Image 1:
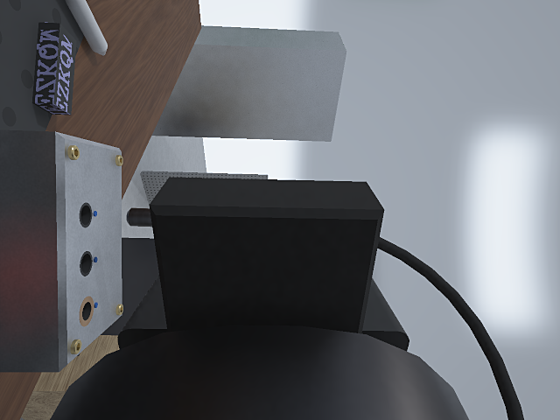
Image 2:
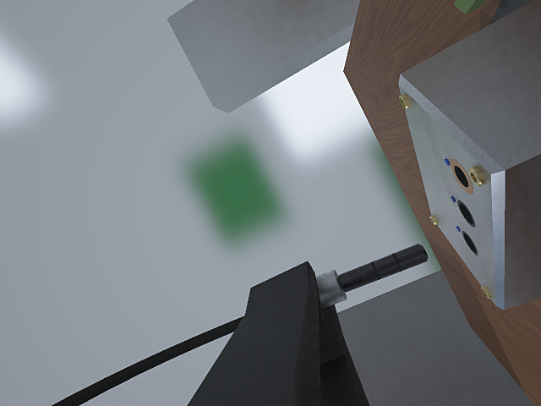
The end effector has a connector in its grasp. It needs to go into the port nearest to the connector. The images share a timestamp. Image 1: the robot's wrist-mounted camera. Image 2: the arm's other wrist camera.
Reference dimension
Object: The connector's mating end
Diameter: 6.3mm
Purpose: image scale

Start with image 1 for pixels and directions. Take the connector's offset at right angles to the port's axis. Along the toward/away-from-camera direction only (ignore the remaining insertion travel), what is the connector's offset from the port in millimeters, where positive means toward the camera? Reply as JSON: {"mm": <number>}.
{"mm": -3.1}
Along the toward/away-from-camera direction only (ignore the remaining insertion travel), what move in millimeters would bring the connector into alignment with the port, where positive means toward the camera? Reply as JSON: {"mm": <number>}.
{"mm": 3.1}
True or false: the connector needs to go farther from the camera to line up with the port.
False
